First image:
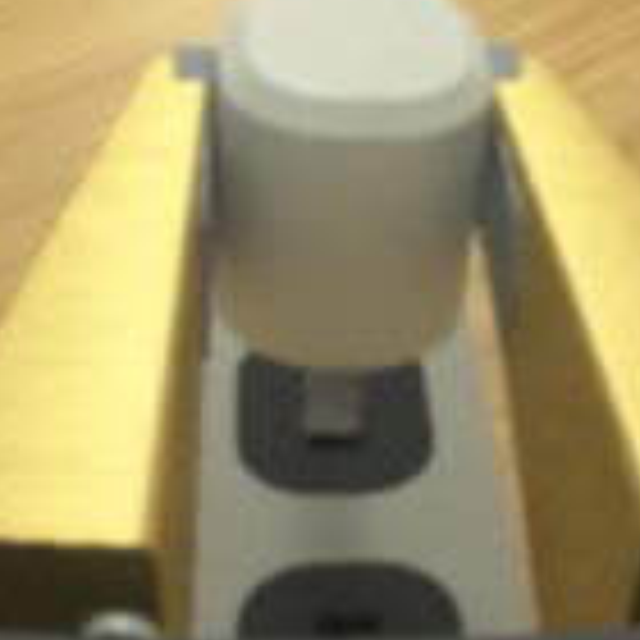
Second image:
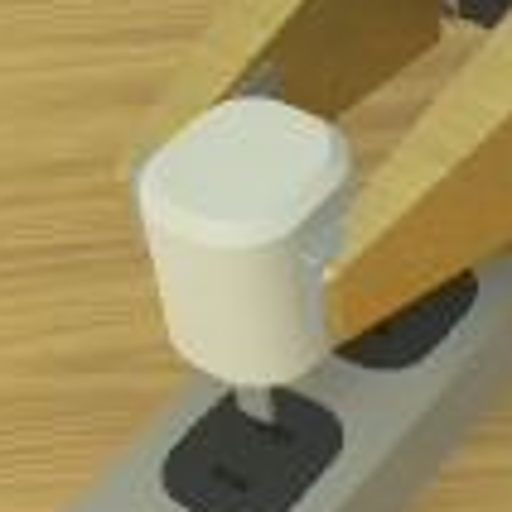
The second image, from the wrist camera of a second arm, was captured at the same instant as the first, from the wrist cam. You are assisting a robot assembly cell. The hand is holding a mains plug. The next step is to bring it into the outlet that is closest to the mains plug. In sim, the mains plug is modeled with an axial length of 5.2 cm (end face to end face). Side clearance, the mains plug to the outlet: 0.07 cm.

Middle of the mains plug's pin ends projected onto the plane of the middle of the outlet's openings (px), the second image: (284, 428)
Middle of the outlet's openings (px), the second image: (253, 454)
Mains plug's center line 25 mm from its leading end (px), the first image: (340, 239)
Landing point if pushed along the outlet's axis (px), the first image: (326, 448)
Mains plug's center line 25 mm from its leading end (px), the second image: (262, 287)
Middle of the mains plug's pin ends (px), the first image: (328, 394)
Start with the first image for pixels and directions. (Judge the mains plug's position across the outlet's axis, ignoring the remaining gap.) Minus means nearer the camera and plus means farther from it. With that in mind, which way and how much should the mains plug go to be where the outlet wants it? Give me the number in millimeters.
+7.7 mm
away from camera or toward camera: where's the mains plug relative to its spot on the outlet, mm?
toward camera, 7.7 mm
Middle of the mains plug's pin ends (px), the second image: (280, 391)
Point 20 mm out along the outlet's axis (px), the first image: (336, 294)
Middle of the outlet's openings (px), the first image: (332, 407)
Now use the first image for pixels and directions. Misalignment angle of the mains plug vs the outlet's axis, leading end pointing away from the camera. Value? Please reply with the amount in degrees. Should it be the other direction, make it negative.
-1
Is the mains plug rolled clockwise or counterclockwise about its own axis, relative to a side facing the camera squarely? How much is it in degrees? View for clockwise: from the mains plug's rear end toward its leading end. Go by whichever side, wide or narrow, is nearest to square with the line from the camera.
5° counterclockwise
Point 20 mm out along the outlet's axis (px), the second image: (242, 378)
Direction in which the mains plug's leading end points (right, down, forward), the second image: [0.08, 0.56, 0.82]
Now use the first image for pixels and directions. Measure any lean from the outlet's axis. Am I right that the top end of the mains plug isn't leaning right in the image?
No
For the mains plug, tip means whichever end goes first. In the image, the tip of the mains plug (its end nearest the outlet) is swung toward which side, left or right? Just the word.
left
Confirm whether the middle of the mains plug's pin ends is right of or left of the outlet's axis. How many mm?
0.6 mm left
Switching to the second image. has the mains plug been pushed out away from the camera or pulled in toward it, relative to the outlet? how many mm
pushed out away from the camera, 4.9 mm
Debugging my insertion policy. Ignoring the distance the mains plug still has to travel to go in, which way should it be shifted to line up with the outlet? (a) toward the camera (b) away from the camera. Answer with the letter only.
a
